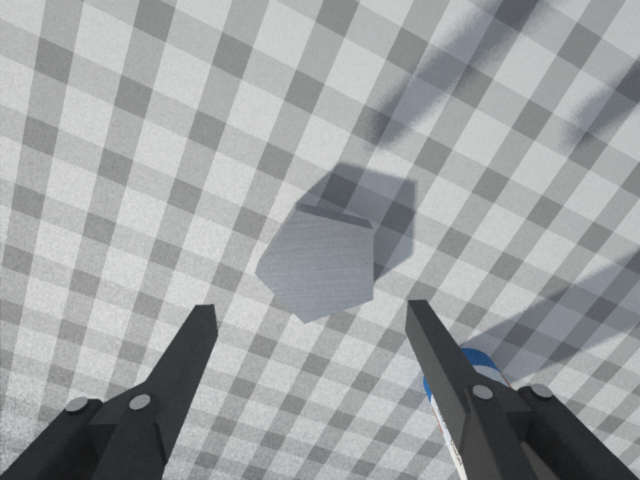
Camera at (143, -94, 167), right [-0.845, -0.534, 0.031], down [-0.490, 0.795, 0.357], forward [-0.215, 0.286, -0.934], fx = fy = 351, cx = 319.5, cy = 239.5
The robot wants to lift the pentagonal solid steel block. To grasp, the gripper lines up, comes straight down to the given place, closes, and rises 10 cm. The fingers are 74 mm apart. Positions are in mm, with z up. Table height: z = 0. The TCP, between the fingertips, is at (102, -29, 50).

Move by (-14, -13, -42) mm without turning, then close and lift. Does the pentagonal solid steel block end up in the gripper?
No.

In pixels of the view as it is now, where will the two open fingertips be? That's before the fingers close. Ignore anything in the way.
(275, 266) and (422, 263)

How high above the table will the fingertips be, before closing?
8 mm

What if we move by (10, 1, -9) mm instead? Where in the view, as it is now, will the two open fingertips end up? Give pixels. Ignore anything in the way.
(199, 299) and (381, 295)
